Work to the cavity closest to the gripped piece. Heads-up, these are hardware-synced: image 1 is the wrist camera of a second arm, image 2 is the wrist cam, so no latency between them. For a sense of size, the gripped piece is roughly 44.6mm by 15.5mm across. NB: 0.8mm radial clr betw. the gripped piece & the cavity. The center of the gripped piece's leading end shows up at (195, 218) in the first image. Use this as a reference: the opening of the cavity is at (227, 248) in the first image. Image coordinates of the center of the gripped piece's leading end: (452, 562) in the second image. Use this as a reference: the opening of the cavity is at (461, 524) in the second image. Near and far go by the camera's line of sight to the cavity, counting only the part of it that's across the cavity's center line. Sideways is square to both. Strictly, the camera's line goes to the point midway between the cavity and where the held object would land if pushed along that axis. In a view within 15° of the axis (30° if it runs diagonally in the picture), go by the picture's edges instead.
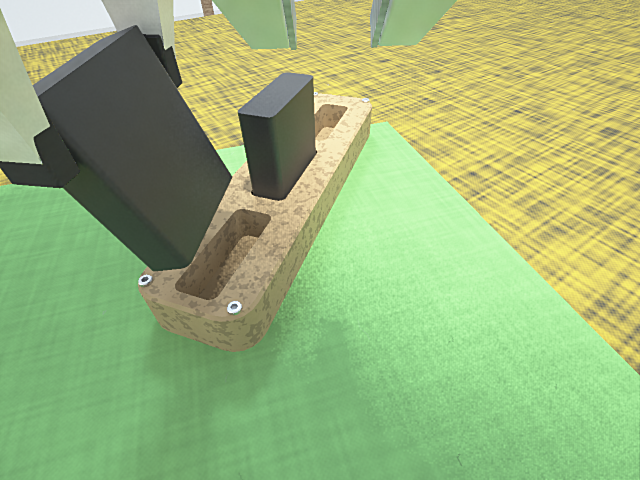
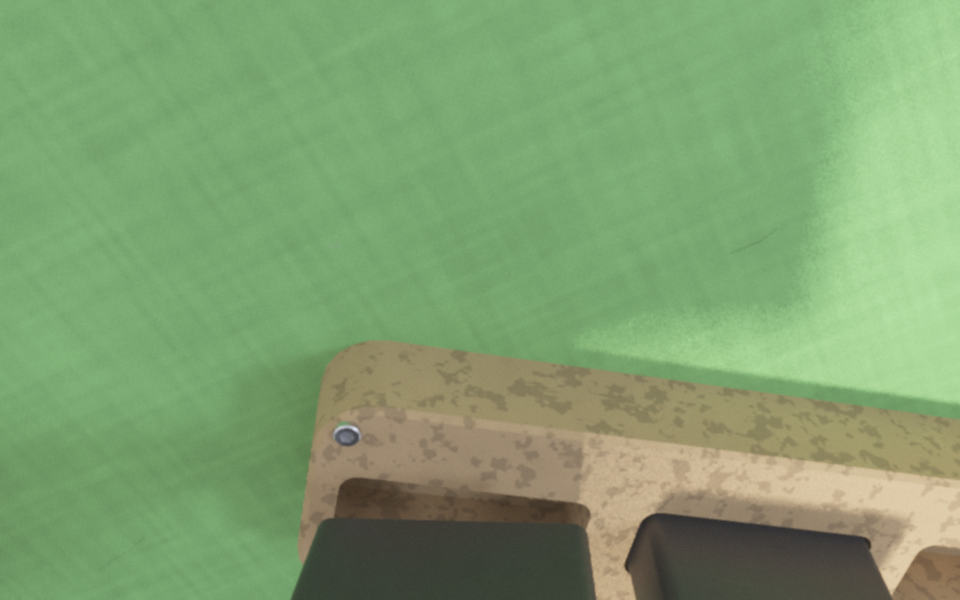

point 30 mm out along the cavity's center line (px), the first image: (208, 182)
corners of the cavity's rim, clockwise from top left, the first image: (237, 207), (274, 215), (214, 302), (170, 289)
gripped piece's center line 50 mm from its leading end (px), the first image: (82, 77)
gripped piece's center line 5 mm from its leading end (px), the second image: (450, 578)
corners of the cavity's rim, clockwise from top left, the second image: (340, 475), (595, 504), (572, 569), (329, 543)
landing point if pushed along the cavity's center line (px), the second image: (450, 494)
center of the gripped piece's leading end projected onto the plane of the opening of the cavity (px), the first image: (207, 250)
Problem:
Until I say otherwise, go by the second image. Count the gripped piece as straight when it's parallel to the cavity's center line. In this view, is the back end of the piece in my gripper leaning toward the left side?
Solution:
Yes
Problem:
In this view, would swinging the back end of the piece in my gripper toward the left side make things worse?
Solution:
Yes
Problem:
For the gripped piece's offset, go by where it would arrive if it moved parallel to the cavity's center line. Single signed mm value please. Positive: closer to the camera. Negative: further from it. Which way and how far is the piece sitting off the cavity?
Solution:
7.4
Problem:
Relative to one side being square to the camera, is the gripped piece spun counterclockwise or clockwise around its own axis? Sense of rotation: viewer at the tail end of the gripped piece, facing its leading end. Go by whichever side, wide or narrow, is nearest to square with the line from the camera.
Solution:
counterclockwise
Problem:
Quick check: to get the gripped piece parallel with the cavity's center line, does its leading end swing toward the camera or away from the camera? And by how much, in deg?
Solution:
toward, 17.2 degrees
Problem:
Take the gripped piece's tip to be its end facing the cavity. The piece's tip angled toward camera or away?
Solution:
away
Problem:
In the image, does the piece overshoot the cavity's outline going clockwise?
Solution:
No.
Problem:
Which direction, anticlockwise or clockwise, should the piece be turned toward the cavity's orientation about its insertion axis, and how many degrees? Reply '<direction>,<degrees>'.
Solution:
clockwise,10.8
